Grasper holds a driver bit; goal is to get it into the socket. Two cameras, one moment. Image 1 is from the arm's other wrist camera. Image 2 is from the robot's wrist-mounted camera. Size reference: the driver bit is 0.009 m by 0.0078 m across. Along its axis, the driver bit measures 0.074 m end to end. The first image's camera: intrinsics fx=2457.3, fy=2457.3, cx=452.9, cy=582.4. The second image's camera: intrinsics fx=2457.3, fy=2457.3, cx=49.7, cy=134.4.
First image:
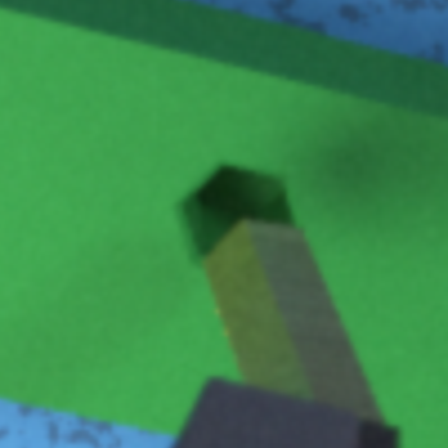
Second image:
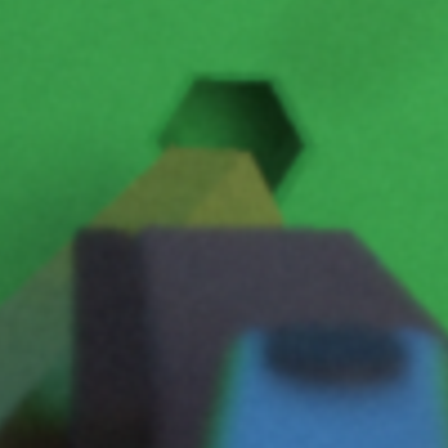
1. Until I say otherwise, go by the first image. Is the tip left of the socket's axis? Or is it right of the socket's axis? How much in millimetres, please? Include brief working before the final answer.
Tip at (258, 267), socket at (239, 220)
Gap along the axis ≈ 11.2 mm
Pushed straight in, it lands at (257, 206)
Its miss has a component of 17.7 px right
Scale that way ≈ 12.79 px/mm
Offset = 17.7 / 12.79 = 1.4 mm
So: Right, 1.4 mm
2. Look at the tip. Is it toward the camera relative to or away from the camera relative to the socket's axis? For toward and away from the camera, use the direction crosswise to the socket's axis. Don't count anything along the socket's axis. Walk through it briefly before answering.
The first image: tip at (258, 267), socket at (239, 220)
The second image: tip at (209, 212), socket at (230, 145)
Let g be the gap along the axis, d the offset away from the first image's camera, and s the offset to the right in the first image
s ≈ 1.4 mm
In the first image it looks 3.4 mm out along the axis: 0.41 g + 0.91 d - 0.01 s = 3.4
In the second image it looks 4.0 mm out along the axis: 0.22 g - 0.93 d + 0.29 s = 4.0
Solving: g = 11.1 mm, d = -1.2 mm
So: Toward
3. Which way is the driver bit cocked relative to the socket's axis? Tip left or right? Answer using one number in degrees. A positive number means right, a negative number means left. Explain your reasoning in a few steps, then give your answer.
Tip at (258, 267)
10 mm back along its center line: (284, 333)
If it were straight, that would be at (260, 327)
The difference has a component of 23.8 px right
At about 14.09 px/mm, that's 23.8 / 14.09 = 1.7 mm
Its tail end leans asin(1.7 / 10) = 10° that way, so its tip points left
So: -10
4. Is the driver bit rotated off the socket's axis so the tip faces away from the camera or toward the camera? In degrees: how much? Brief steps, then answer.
Tip at (258, 267)
10 mm back along its center line: (284, 333)
If it were straight, that would be at (260, 327)
The difference has a component of 6.8 px away from the camera
At about 12.63 px/mm, that's 6.8 / 12.63 = 0.5 mm
Its tail end leans asin(0.5 / 10) = 3° that way, so its tip points toward the camera
So: Toward, 3°
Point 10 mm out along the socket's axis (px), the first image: (240, 275)
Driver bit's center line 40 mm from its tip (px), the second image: (24, 421)
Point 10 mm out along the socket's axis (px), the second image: (227, 182)
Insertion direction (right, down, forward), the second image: [0.09, -0.21, 0.97]
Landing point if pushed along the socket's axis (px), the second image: (213, 169)
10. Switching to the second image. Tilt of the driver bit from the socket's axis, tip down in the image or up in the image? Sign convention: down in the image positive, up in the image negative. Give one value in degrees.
1
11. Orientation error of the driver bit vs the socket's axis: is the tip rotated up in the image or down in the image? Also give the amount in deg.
Down, 1°
